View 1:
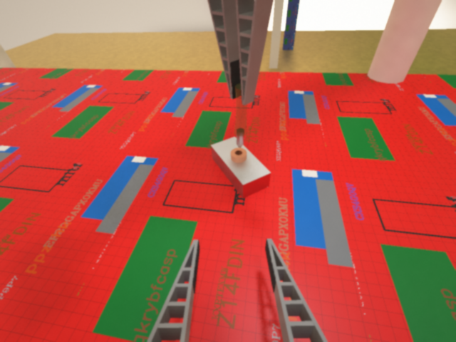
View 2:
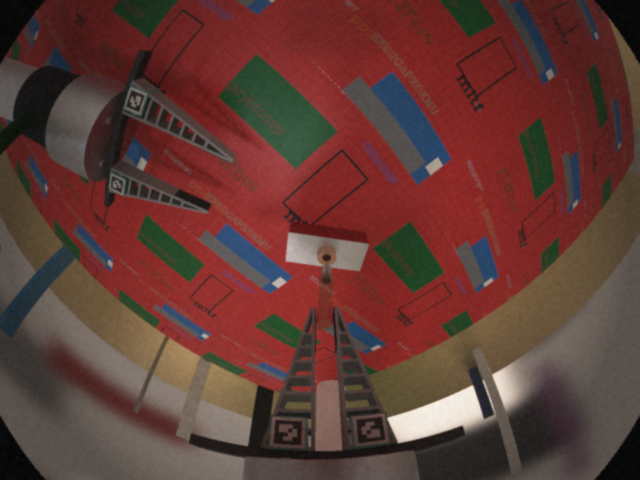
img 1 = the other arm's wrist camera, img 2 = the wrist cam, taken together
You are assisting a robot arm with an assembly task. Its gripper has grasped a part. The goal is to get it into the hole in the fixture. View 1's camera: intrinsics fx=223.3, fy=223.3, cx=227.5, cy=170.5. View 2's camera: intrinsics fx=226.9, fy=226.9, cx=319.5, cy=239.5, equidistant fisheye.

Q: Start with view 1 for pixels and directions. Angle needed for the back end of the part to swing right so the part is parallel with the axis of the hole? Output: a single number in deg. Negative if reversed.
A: -2.9
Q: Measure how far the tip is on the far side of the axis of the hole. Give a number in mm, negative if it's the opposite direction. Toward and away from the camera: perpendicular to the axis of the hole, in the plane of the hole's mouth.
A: 0.9
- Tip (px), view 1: [239, 146]
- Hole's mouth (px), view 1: [238, 152]
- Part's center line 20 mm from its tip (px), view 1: [240, 129]
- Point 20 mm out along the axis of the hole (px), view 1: [238, 136]
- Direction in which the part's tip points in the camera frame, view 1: [0.00, 0.72, 0.70]
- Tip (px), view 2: [326, 264]
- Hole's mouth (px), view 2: [326, 257]
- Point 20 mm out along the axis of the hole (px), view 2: [327, 273]
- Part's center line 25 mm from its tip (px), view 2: [326, 285]
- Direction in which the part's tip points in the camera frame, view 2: [0.04, -0.57, 0.82]
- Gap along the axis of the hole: 6.9 mm
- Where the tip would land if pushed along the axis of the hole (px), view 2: [326, 259]
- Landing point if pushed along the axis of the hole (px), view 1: [239, 152]
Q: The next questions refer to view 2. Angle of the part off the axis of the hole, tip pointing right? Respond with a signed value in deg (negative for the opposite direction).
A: 2.1
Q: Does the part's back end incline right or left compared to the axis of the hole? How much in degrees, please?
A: 2.1° left
